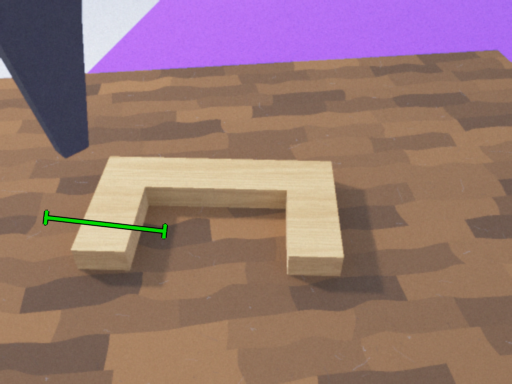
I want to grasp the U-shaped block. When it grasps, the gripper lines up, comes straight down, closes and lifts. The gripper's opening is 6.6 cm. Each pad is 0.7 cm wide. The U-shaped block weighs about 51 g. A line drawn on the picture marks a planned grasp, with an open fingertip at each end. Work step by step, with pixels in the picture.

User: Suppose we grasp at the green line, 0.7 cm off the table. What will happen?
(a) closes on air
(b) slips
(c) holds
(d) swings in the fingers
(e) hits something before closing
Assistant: Open fingertips: (45, 217) and (164, 231)
Way in: clear.
The fingers overlap it by 0.7 cm from their tips.
Width at the pads: 2.6 cm
Once gripped, the pads press on it about 5° from head-on.
Weight: about 51 g
Center of mass: (216, 200), 5.7 cm horizontally from the middle of where it's gripped
The pads can hold that.
Answer: c
